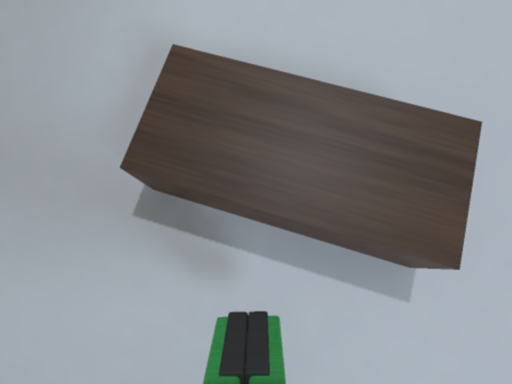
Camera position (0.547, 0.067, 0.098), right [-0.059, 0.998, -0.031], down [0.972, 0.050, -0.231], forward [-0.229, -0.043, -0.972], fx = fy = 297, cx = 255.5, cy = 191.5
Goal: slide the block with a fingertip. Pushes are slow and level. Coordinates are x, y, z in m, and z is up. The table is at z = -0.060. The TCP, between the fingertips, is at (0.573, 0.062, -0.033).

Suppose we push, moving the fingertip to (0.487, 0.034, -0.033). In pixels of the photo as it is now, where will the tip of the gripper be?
(202, 128)

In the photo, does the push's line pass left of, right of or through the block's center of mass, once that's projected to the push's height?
Left of it

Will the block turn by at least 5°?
Yes.

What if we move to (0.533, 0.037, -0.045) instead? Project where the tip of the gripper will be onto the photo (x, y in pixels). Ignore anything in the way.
(203, 228)

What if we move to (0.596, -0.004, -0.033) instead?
(83, 374)

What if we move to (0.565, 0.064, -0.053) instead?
(257, 299)

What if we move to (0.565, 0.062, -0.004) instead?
(245, 317)

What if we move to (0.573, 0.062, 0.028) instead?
(232, 383)

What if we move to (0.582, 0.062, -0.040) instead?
(248, 344)
